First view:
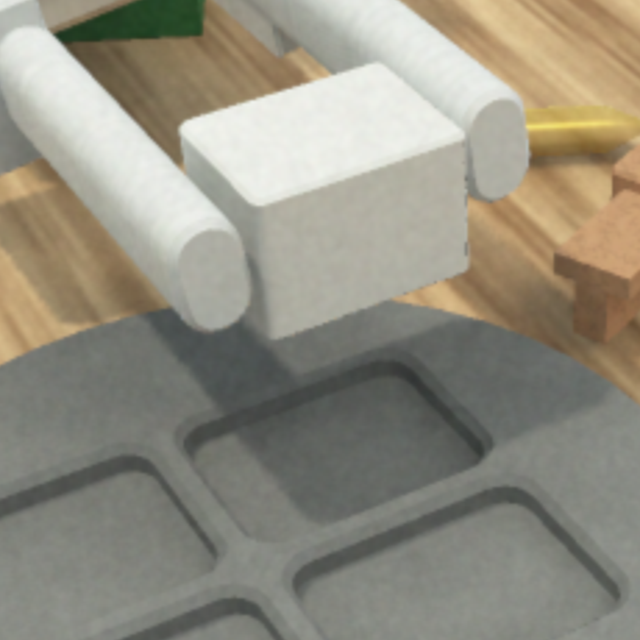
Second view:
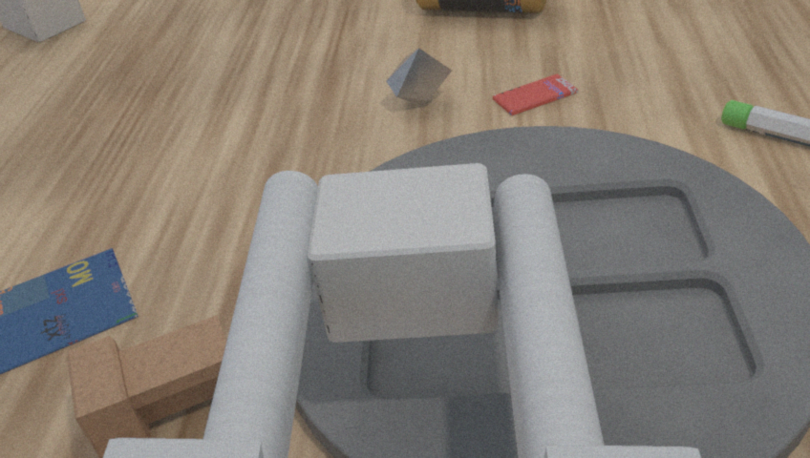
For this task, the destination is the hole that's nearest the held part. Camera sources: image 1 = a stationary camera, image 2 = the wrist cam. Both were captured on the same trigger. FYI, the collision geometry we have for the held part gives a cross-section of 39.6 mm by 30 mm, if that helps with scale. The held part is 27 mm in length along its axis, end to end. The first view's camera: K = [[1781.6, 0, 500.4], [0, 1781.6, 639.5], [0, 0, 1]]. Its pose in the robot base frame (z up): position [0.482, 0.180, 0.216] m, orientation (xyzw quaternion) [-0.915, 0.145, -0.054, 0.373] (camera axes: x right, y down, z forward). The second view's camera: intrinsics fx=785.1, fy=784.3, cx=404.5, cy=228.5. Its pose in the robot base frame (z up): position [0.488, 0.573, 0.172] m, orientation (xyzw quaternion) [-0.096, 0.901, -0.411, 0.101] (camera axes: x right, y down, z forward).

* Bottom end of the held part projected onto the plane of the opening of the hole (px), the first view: [345, 394]
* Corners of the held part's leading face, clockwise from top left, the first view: [202, 261], [387, 199], [466, 272], [274, 341]
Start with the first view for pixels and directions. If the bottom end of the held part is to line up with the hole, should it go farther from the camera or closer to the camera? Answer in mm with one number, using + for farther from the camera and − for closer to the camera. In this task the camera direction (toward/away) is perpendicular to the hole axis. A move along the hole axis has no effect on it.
-13
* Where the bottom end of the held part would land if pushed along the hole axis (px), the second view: [423, 368]
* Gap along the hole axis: 28 mm
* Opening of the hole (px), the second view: [453, 336]
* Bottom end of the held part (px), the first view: [333, 266]
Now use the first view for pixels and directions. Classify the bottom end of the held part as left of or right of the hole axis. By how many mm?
3 mm right
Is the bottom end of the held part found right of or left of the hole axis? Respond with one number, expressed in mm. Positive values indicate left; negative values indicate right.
-3
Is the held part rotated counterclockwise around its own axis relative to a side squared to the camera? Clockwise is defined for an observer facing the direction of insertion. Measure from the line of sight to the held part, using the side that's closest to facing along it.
Yes
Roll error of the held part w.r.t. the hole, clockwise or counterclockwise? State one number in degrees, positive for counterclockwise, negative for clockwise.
0
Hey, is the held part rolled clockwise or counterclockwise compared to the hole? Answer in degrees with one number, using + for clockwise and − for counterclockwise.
0
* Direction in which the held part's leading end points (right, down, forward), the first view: [0.01, 0.70, 0.72]
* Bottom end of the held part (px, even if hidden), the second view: [413, 293]
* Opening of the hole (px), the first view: [332, 439]
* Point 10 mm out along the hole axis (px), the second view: [450, 311]
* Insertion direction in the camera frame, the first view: [0.01, 0.70, 0.72]
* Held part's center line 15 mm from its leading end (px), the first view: [327, 192]
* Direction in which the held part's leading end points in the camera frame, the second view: [0.10, 0.76, 0.64]
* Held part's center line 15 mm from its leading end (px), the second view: [406, 248]
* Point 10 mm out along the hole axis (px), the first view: [328, 396]
